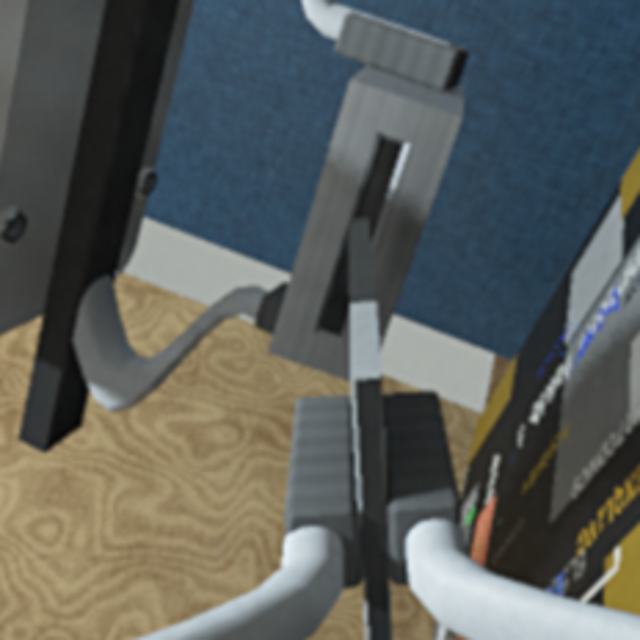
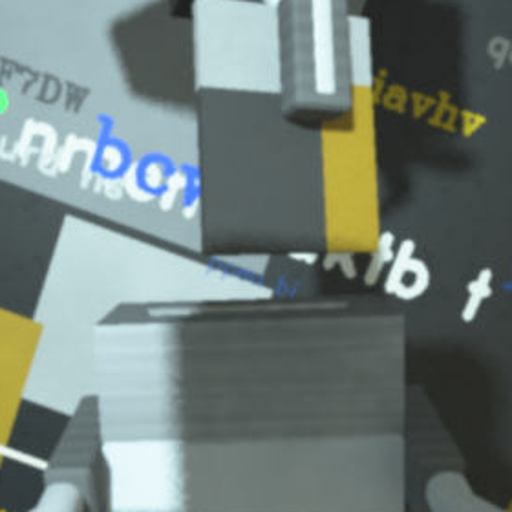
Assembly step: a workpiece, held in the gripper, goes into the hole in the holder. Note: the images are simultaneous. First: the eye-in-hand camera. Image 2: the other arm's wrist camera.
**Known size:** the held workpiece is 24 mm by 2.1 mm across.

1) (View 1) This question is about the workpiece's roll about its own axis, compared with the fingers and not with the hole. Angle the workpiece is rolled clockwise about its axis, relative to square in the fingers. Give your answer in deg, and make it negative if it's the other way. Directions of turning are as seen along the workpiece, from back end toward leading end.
0.0

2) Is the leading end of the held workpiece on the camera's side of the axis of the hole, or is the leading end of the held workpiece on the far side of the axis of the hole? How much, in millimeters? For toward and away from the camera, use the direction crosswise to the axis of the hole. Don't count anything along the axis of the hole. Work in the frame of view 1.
6.1 mm to the far side

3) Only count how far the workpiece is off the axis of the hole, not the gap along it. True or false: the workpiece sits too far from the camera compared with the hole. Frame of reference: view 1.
True

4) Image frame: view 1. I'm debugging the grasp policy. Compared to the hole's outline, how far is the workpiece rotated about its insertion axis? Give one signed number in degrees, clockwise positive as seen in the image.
-19.6°

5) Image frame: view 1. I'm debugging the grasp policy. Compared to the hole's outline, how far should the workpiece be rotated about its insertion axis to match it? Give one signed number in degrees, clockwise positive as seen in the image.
19.6°

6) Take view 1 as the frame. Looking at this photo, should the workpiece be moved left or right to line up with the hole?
It should be moved left.

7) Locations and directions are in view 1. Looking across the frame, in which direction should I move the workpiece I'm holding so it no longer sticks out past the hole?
To the left.

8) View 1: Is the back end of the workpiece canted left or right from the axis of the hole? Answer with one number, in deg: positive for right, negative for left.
9.3

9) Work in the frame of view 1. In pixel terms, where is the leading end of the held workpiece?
(363, 321)

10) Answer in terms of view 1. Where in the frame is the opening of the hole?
(359, 242)

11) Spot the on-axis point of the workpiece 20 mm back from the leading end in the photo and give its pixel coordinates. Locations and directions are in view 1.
(368, 426)

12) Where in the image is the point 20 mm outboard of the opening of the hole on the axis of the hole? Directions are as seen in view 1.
(328, 311)

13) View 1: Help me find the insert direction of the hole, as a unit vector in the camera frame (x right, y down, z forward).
[0.12, -0.28, 0.95]

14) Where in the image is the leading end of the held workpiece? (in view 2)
(294, 254)

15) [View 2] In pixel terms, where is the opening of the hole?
(247, 308)

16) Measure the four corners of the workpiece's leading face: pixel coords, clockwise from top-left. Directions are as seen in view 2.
(201, 256), (206, 255), (379, 251), (371, 252)

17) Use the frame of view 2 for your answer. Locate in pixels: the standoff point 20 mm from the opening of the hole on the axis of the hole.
(241, 144)

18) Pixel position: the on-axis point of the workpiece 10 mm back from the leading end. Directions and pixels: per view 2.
(291, 176)

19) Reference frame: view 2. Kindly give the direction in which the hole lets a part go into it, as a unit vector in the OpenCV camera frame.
[0.04, 0.99, 0.11]

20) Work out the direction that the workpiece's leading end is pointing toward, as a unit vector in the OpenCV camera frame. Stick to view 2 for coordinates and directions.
[0.04, 1.00, -0.05]

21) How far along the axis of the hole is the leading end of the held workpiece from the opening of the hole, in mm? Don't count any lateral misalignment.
6.2 mm

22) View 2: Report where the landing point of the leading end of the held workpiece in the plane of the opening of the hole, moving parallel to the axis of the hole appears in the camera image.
(295, 301)

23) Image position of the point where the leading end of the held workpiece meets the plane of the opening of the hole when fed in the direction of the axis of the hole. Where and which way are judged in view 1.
(370, 299)
